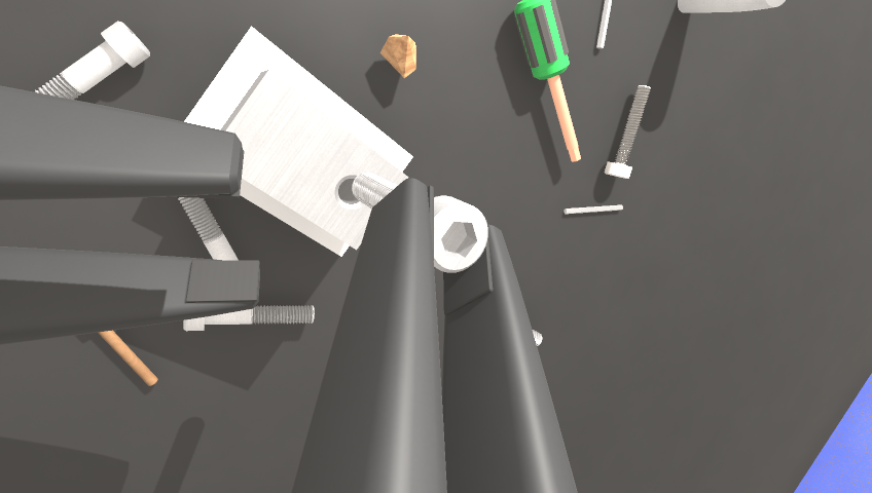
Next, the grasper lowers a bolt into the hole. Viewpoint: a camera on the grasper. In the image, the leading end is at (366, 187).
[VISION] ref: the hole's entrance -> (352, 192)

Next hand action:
Swing the bolt's back end 4° left, pivoting on its leading end. Move the bolt 2.6 mm right and 9.7 mm down in the image. Then push it straight in.
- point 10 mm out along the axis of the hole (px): (357, 196)
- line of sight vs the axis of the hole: 17°
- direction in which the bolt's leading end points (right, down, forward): [-0.45, -0.29, 0.85]
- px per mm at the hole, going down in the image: 2.1
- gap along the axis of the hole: 36.4 mm
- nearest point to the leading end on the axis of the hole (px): (373, 210)
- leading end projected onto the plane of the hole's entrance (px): (345, 171)
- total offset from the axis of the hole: 10.0 mm
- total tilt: 4°
